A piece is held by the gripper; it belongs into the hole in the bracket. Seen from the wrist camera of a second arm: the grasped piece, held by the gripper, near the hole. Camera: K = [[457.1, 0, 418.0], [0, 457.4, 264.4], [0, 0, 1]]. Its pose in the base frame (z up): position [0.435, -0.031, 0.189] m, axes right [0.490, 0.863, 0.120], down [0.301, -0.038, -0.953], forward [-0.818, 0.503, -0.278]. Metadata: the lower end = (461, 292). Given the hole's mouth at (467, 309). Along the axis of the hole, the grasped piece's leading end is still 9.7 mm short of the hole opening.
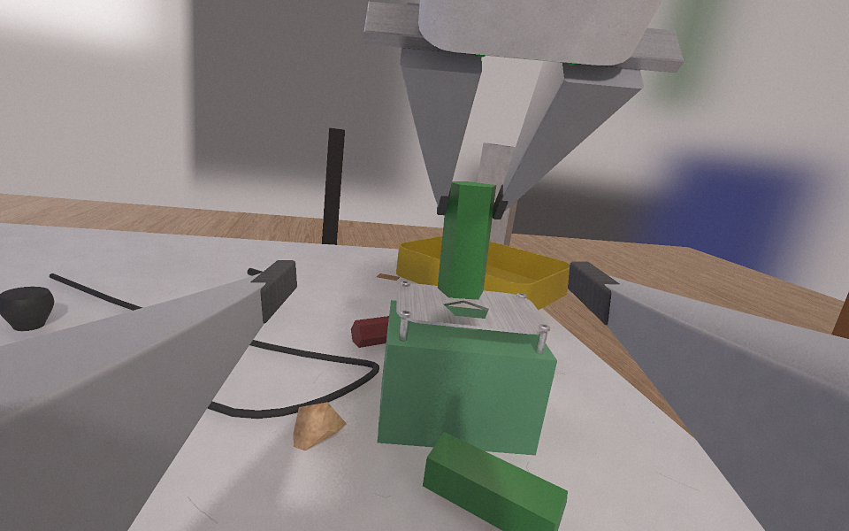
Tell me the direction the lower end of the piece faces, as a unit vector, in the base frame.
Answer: [0.04, 0.02, -1.00]
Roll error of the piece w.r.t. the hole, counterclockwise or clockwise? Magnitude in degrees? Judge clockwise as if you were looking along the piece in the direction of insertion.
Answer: clockwise, 1°
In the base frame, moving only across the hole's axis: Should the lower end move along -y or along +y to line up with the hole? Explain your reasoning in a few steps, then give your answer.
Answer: Move right ≈ 5.5 mm, along [0.62, 0.79, 0.00]
Move farther from the camera ≈ -3.5 mm, along [-0.79, 0.62, 0.00]
y: 5.5 × 0.79 + -3.5 × 0.62 = 2.2 mm
Answer: +y
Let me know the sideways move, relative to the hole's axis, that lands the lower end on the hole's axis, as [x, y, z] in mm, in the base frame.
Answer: [6.1, 2.2, 0.0]
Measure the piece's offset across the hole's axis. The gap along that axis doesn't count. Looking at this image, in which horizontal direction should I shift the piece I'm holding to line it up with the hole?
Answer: To the right.
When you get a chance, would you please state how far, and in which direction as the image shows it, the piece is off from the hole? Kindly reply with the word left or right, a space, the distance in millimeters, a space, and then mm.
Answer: left 5.5 mm
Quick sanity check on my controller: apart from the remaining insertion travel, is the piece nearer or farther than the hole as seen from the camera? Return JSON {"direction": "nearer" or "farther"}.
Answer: {"direction": "farther"}
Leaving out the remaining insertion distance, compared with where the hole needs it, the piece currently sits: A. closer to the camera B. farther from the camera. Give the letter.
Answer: B
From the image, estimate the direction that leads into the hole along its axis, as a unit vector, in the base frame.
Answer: [0.00, 0.00, -1.00]
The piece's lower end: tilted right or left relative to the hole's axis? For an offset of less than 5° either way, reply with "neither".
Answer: neither
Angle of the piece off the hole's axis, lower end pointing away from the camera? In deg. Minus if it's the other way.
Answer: -1
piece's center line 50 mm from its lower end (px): (469, 215)
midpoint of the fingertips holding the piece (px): (468, 212)
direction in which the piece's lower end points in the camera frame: [-0.08, 0.96, 0.26]
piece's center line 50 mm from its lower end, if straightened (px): (473, 216)
